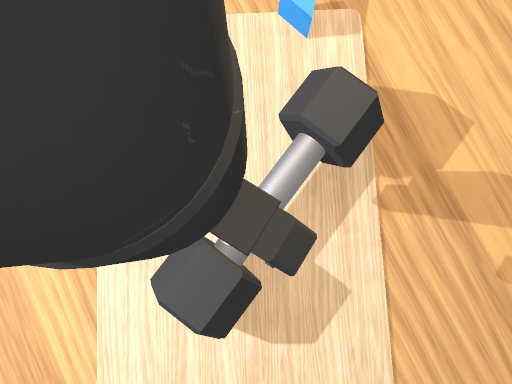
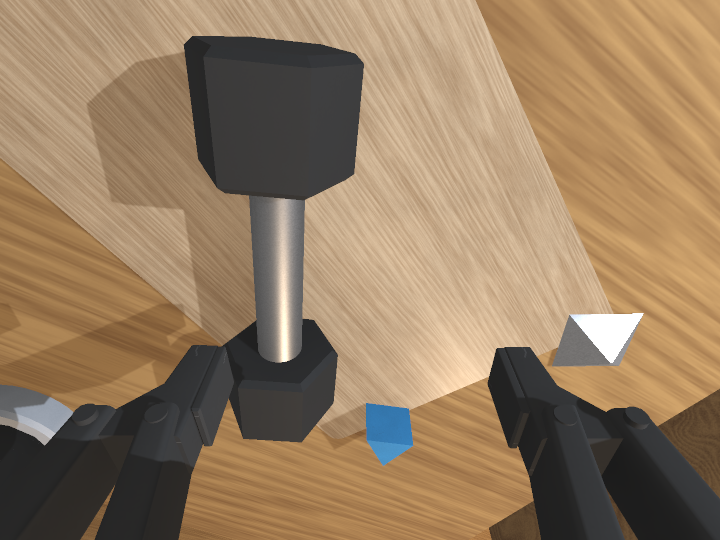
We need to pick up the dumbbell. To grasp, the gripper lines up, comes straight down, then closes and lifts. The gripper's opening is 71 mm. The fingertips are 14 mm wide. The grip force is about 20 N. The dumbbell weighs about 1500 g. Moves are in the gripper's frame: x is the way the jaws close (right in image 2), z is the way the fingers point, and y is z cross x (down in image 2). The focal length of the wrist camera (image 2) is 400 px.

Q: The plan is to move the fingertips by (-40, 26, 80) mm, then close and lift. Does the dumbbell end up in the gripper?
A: No

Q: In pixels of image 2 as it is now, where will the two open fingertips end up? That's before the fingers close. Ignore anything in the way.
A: (201, 278) and (350, 279)

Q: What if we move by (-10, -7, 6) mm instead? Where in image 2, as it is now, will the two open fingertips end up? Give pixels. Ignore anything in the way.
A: (195, 330) and (452, 331)

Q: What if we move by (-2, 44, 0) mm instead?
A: (248, 459) and (461, 460)
